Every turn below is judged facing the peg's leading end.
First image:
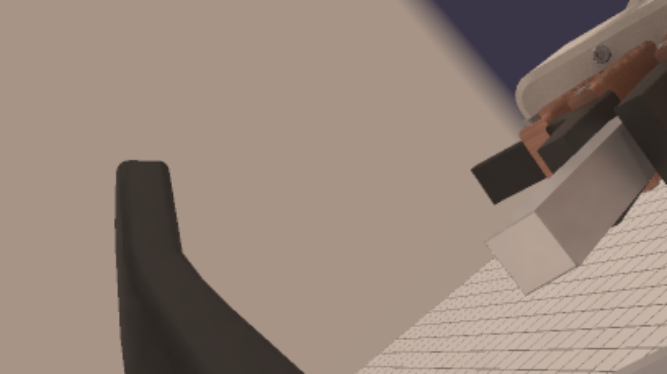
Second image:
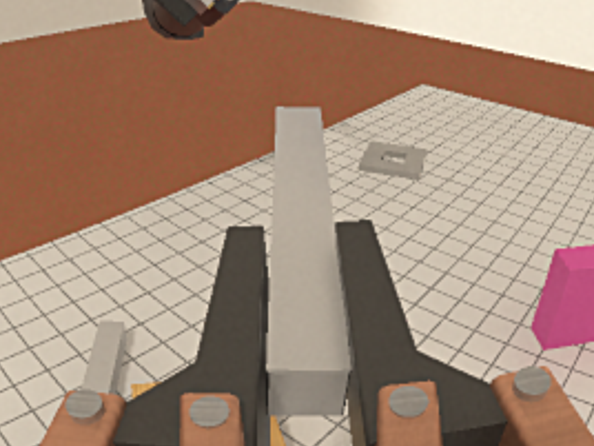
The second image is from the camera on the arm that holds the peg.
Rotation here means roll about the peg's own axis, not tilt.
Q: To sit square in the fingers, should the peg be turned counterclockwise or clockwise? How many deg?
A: 5° clockwise
